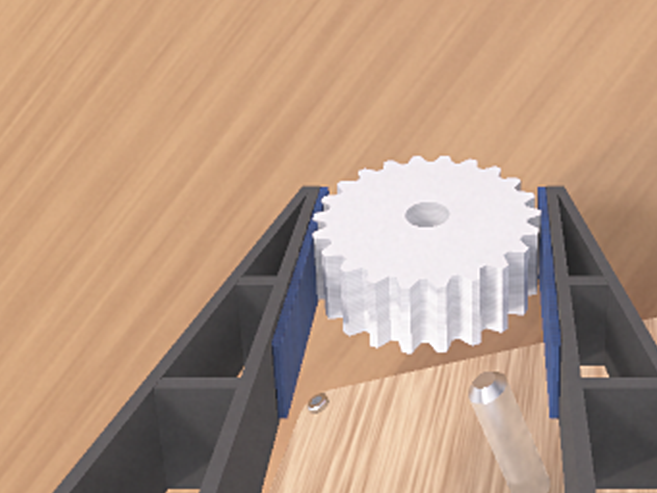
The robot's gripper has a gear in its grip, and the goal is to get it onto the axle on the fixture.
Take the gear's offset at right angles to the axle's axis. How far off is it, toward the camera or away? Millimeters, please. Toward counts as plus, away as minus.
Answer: -4.4 mm
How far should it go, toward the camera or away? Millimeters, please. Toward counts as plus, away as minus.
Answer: +4.4 mm
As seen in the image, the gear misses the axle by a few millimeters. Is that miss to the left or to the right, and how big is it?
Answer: To the left, 1.5 mm
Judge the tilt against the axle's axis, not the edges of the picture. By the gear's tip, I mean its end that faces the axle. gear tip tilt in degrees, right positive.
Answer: -18
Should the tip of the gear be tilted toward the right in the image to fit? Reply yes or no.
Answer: yes
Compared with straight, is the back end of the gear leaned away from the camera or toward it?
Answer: Toward the camera
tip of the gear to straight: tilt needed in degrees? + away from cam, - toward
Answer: -9°
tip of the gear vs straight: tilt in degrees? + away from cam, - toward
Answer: +9°
